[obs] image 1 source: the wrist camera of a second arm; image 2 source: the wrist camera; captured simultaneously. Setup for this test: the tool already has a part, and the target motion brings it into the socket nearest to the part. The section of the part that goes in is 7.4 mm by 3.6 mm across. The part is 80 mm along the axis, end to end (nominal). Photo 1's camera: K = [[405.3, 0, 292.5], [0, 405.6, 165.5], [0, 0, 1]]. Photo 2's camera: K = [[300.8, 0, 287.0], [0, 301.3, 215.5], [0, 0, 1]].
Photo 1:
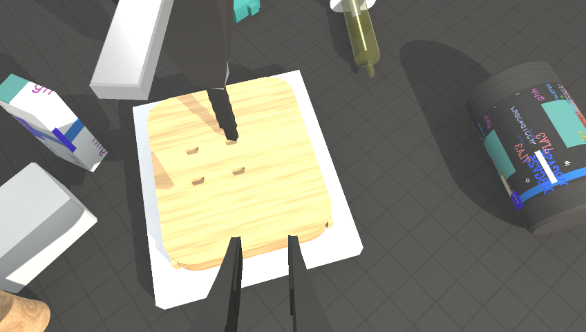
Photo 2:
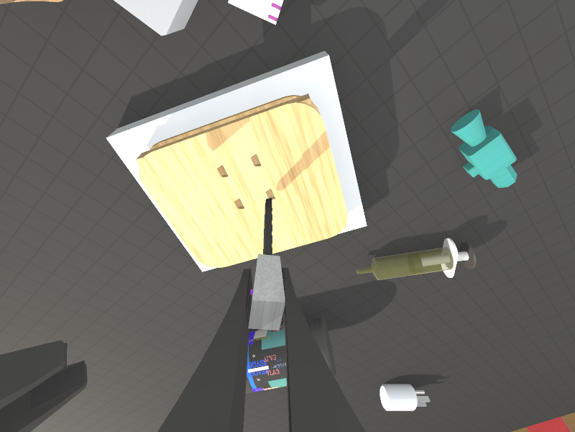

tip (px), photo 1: (232, 137)
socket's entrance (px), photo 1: (231, 141)
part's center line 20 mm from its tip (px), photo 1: (226, 119)
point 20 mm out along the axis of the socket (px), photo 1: (226, 123)
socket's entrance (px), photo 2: (270, 194)
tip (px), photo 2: (268, 202)
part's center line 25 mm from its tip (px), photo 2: (267, 227)
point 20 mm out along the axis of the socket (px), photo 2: (270, 213)
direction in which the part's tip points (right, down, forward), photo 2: [-0.04, -0.56, 0.83]
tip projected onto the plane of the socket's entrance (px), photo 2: (268, 197)
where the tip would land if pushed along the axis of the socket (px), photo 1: (233, 143)
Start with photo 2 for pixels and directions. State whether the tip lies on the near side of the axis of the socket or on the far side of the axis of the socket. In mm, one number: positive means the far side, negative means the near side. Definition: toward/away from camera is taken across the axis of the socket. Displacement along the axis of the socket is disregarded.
1.6
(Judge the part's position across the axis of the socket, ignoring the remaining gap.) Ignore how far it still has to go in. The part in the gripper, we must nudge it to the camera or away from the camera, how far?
To the camera, 1.6 mm.
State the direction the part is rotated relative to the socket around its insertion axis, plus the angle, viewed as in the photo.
clockwise, 27°
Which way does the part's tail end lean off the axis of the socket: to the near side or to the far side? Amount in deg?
1° to the near side
